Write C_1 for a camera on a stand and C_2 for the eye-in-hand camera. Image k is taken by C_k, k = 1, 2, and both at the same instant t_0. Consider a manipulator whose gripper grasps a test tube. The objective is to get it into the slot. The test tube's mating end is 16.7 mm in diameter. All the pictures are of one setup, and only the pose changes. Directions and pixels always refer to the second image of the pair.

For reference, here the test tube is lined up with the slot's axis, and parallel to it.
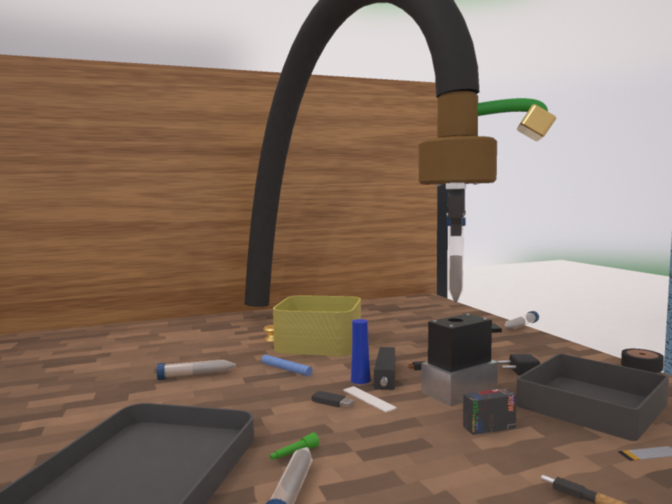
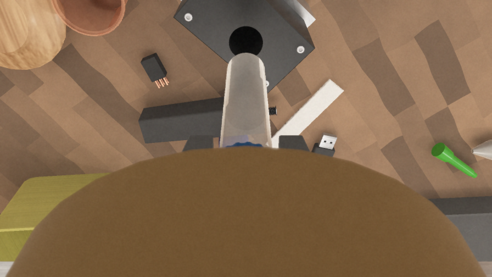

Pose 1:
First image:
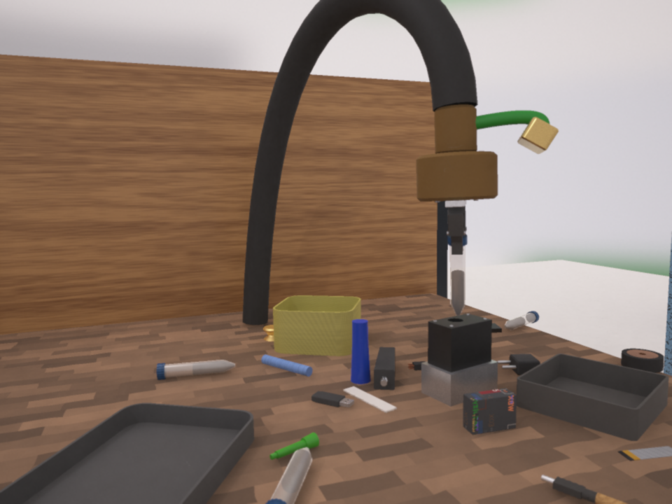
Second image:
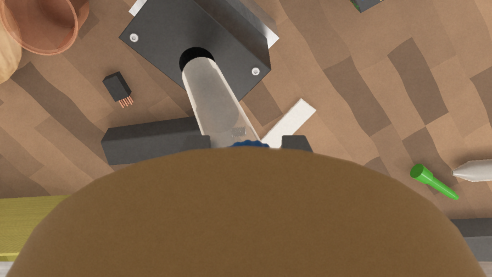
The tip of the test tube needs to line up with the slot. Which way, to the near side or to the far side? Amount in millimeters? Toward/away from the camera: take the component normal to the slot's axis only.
2.8 mm to the far side
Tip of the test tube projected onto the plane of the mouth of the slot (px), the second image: (196, 58)
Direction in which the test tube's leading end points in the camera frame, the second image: [-0.26, -0.51, 0.82]

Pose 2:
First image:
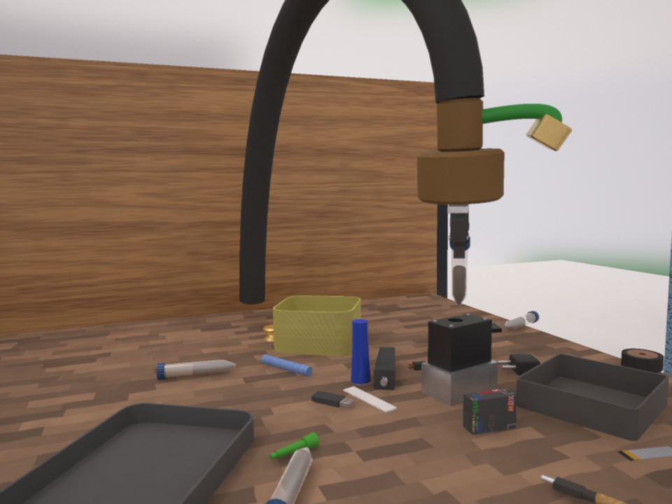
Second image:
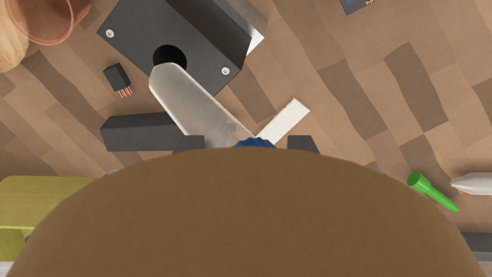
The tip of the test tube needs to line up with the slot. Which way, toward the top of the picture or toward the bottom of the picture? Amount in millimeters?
3.6 mm down
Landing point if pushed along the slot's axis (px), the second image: (169, 54)
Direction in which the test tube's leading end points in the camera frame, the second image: [-0.46, -0.46, 0.76]

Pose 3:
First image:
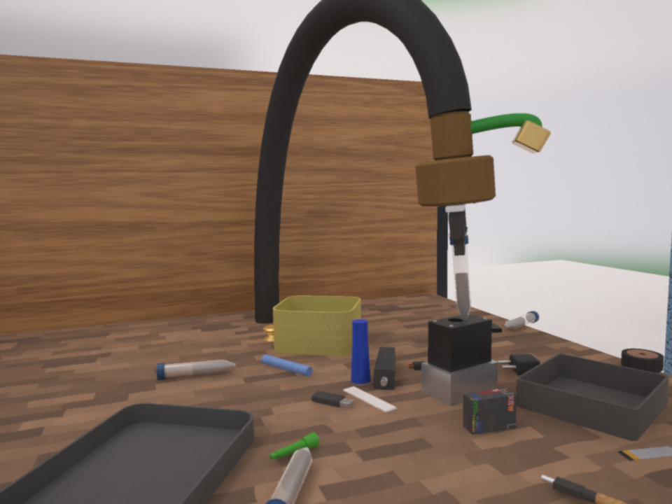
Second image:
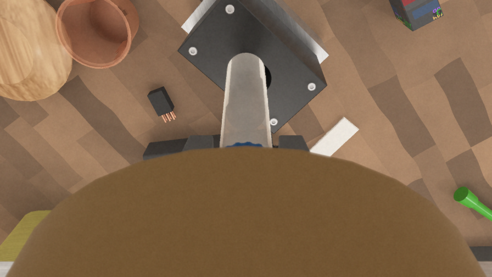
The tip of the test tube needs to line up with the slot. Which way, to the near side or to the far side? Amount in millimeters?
9.9 mm to the far side
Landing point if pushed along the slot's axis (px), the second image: (245, 57)
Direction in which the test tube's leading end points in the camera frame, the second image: [0.00, -0.54, 0.84]
